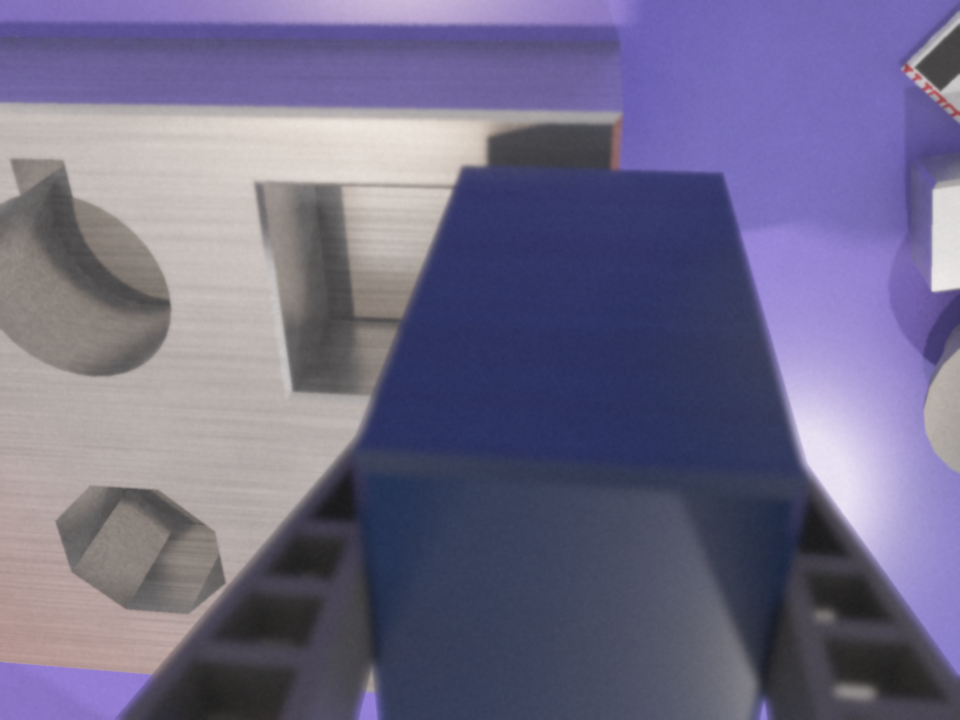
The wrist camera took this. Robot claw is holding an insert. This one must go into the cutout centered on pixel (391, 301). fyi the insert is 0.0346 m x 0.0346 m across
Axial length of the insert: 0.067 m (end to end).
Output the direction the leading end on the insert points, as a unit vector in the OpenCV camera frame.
[0.12, -0.51, 0.85]
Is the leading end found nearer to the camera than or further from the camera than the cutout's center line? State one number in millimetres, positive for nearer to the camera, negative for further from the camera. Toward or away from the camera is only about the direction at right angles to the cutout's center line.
16
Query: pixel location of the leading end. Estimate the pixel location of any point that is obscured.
(584, 281)
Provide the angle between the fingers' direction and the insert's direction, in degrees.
0
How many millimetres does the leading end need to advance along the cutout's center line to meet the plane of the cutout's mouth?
9 mm
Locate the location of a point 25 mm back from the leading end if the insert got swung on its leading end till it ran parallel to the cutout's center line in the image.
(580, 372)
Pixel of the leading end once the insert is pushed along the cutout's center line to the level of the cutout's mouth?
(586, 254)
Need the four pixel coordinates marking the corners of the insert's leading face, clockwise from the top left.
(471, 170), (711, 177), (687, 382), (474, 371)
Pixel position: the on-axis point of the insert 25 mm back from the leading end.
(580, 372)
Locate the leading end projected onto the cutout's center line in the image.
(379, 329)
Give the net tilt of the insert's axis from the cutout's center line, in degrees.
0
